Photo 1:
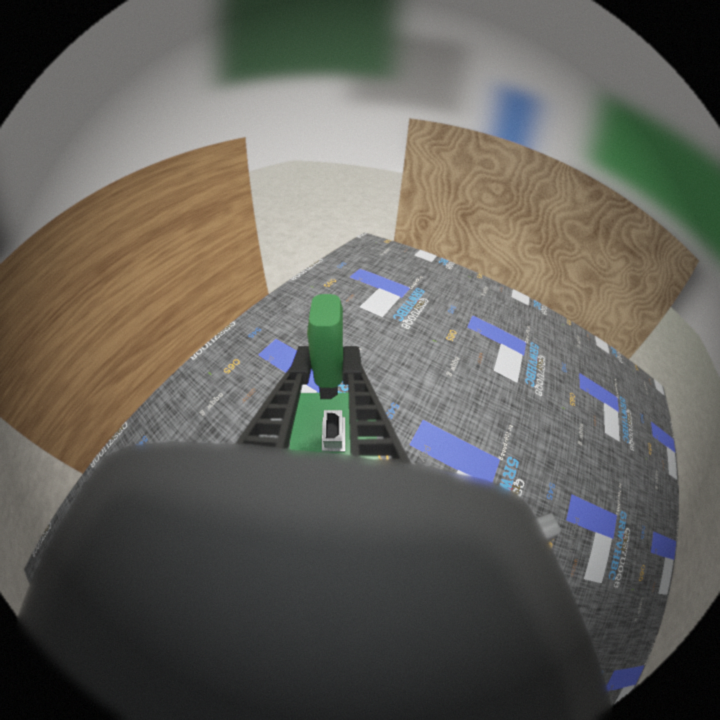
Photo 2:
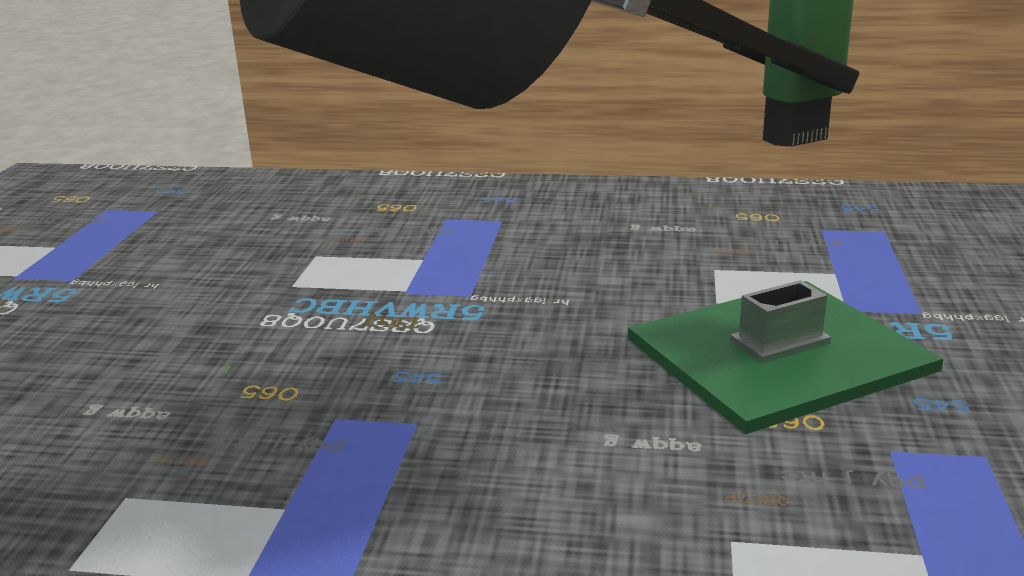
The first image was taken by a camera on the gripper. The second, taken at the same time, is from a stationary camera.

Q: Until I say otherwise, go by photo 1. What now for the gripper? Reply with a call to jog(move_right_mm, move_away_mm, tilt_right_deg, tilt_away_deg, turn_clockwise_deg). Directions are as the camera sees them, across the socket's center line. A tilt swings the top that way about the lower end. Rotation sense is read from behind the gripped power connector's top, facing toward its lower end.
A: jog(0.0, 0.1, 0, 0, 0)
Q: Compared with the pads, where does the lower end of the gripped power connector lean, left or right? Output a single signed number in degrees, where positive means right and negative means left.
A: 0
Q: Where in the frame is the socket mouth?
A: [332, 425]
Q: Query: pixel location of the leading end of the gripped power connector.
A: [329, 383]
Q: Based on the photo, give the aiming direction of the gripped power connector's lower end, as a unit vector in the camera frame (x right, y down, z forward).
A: [-0.05, 0.63, 0.77]
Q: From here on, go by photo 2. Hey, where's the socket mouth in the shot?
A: [784, 295]
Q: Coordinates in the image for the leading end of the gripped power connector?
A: [798, 139]
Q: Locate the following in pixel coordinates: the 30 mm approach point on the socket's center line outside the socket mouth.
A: [792, 210]
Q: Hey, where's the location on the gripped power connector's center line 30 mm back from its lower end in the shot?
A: [807, 41]
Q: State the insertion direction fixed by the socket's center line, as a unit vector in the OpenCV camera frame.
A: [0.03, 0.90, 0.44]
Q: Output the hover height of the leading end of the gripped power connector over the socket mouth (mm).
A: 53.7 mm
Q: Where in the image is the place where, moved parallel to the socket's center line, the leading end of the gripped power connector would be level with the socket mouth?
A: [784, 295]
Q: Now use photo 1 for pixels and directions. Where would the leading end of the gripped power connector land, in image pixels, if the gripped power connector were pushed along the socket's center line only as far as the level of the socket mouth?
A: [332, 425]
